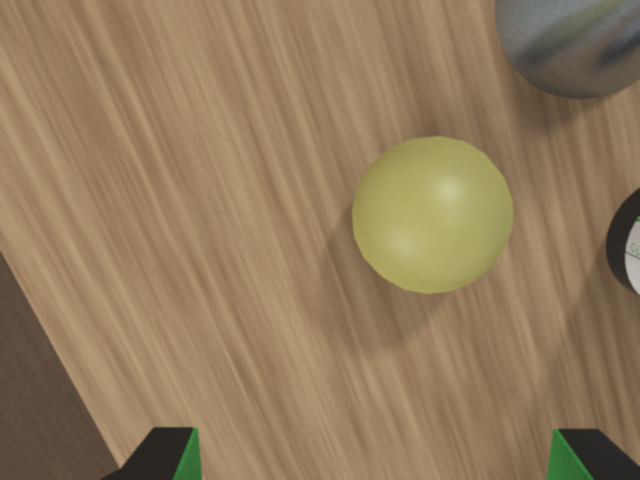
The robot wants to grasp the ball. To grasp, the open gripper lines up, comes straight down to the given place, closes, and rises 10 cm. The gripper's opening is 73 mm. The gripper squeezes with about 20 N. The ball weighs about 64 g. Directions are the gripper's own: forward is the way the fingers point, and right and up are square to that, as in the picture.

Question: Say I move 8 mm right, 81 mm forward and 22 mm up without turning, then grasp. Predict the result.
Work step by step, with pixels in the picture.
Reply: Open fingertips: [273, 246] and [477, 246]
Their height above the table: 44 mm
Way in: a finger hits the ball at [489, 237].
Answer: A finger hits the ball on the way in.
